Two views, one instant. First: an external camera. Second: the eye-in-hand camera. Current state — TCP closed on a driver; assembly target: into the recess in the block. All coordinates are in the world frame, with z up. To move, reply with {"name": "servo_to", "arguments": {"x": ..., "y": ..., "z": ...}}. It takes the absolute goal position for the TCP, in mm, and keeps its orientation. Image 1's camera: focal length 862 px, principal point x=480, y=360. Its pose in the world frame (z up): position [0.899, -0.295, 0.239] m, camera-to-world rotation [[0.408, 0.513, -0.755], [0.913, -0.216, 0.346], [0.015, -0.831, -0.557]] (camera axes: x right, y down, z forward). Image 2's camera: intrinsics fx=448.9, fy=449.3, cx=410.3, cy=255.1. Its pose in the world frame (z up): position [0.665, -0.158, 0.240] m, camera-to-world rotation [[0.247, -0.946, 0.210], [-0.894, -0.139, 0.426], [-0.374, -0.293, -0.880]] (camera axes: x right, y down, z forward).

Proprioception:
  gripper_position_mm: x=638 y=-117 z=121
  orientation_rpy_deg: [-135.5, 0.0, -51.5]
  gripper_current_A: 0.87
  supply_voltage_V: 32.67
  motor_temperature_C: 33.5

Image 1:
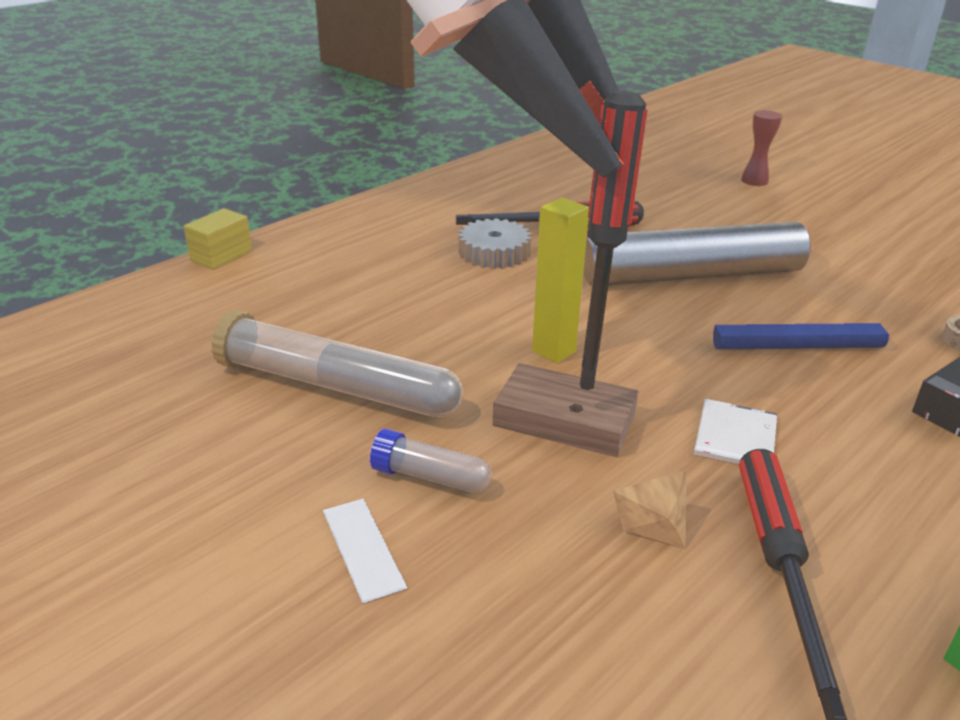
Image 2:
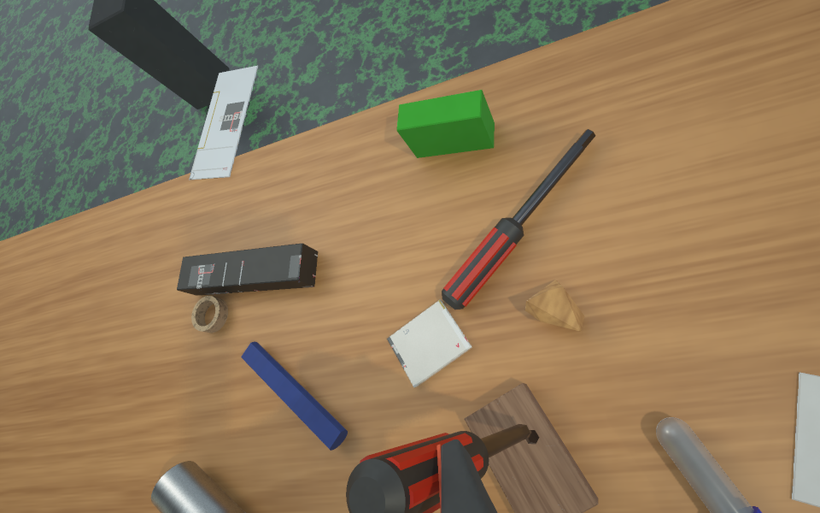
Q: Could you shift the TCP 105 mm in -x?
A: {"name": "servo_to", "arguments": {"x": 533, "y": -117, "z": 121}}
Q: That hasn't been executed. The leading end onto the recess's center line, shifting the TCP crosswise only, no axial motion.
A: {"name": "servo_to", "arguments": {"x": 636, "y": -120, "z": 121}}
